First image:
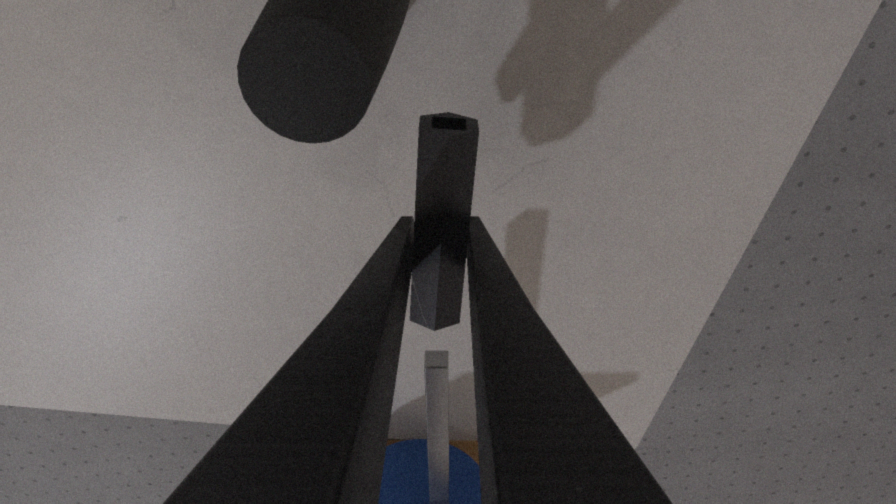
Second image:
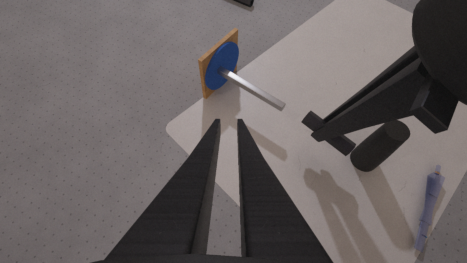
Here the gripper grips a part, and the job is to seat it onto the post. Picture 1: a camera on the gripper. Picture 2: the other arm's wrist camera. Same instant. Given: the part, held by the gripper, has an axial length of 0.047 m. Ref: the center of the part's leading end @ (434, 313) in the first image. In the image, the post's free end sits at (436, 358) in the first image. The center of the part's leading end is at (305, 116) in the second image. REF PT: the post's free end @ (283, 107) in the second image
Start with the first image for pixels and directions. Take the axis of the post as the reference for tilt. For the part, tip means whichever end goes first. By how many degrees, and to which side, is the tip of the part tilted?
4° to the left
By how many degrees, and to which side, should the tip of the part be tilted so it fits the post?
4° to the right
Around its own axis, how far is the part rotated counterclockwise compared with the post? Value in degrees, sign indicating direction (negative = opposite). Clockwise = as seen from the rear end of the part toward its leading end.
0
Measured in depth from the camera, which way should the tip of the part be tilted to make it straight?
Away from the camera
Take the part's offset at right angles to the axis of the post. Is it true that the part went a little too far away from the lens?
No
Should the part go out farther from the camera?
Yes
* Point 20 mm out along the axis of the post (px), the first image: (435, 302)
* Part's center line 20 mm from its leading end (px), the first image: (440, 240)
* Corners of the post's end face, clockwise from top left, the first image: (424, 349), (448, 349), (448, 367), (423, 367)
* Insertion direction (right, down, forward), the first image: [0.00, 0.80, 0.60]
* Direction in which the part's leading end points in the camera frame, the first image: [-0.07, 0.85, 0.52]
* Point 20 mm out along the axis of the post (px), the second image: (302, 118)
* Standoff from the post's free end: 21.6 mm
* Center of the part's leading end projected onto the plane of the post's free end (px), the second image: (284, 103)
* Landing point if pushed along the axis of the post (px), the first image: (436, 375)
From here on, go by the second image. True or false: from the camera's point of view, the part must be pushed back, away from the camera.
True
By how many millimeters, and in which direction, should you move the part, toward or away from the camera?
4.7 mm away from the camera
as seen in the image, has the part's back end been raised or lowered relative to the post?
it's been lowered.
